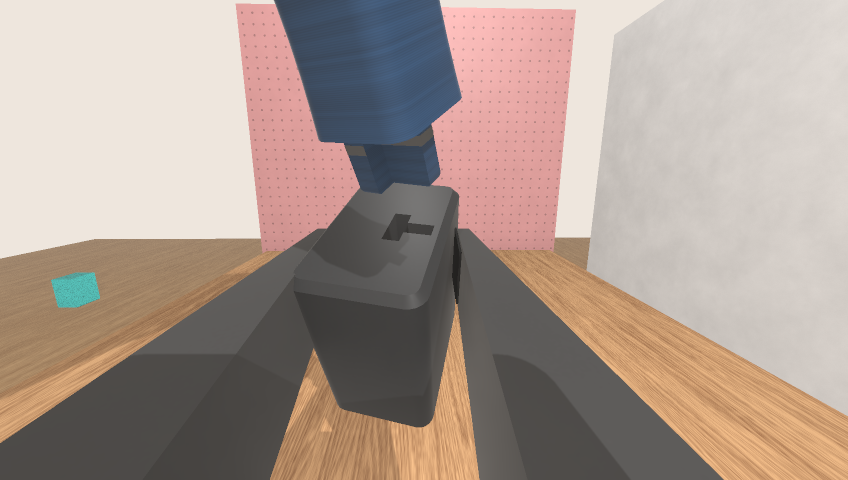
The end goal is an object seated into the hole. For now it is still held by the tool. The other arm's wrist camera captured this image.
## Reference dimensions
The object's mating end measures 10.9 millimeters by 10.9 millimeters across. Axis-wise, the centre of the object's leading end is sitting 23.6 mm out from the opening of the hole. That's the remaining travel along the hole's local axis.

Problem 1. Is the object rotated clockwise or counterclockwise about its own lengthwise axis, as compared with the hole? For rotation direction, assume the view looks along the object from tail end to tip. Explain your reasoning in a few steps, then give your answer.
Across its tip, its midline runs from (382, 175) to (434, 181)
Matched to the hole, that would run from (378, 180) to (438, 176)
So it's rolled about 17° clockwise
=> Clockwise

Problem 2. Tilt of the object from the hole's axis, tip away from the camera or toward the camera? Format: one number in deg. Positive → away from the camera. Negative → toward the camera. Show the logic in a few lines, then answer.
If it were straight, the object would be seen about 64° from end-on
It's seen about 64° from end-on
Its tail end leans 64 - 64 = 0°
=> 0

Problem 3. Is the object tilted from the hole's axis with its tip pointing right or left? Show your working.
Tip at (407, 178)
20 mm back along its center line: (370, 37)
If it were straight, that would be at (396, 33)
The difference has a component of 27.1 px left
At about 7.97 px/mm, that's 27.1 / 7.97 = 3.4 mm
Its tail end leans asin(3.4 / 20) = 10° that way, so its tip points right
=> Right

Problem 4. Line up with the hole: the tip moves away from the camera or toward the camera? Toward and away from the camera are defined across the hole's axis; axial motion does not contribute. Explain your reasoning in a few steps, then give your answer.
Tip at (407, 178), hole at (410, 228)
Gap along the axis ≈ 23.6 mm
Pushed straight in, it lands at (414, 281)
Its miss has a component of 52.8 px toward the camera
Scale that way ≈ 2.72 px/mm
Offset = 52.8 / 2.72 = 19.4 mm
=> Away
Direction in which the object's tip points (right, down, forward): [0.21, 0.76, 0.62]
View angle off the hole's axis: 55°
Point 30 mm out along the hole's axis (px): (401, 105)
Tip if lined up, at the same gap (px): (403, 136)
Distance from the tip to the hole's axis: 19.4 mm
